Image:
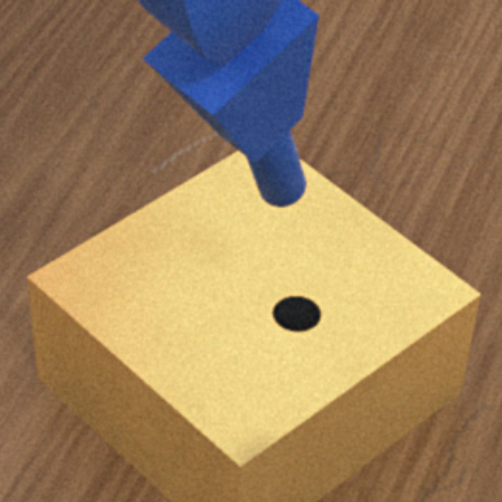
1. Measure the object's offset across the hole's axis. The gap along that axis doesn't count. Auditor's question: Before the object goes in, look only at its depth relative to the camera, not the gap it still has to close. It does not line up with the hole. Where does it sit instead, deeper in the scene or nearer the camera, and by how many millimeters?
Nearer the camera, 4 mm

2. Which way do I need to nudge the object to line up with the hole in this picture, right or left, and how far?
Right, 3 mm

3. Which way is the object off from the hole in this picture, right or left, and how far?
Left, 3 mm

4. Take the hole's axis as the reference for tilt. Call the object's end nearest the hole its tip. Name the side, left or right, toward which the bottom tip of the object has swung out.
right

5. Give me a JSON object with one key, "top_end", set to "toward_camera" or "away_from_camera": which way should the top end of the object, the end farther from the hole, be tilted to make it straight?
{"top_end": "away_from_camera"}
